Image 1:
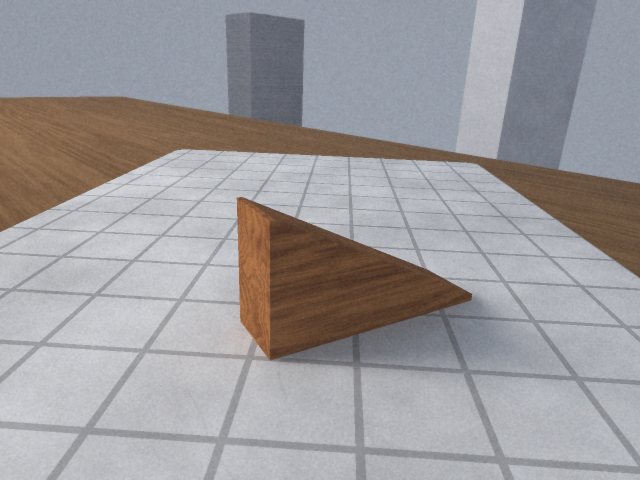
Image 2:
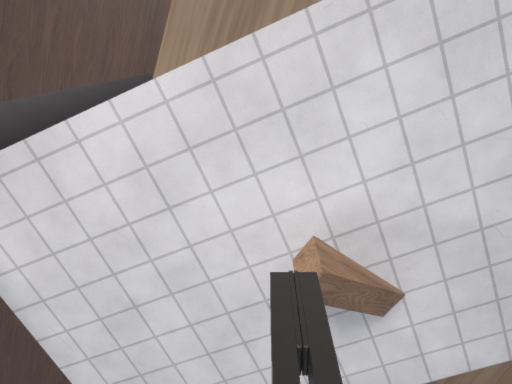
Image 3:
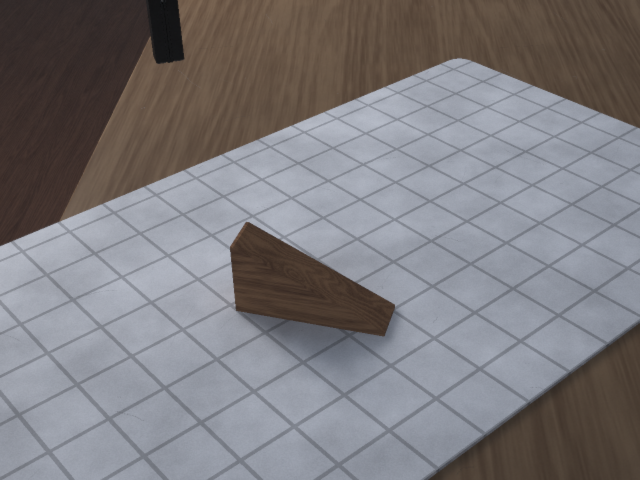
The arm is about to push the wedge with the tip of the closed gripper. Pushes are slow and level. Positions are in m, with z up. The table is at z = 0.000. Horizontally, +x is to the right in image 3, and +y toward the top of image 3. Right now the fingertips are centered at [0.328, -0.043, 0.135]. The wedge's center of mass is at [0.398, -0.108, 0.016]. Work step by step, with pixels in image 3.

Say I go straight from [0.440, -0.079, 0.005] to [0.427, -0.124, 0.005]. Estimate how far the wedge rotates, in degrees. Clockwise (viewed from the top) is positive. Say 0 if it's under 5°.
Center of mass: [292, 284]
Path: [361, 270] to [341, 315]
Looking along the push, its line passes 0.032 m left of the center of mass.
Pushing on the left turns it clockwise.
Answer: 33
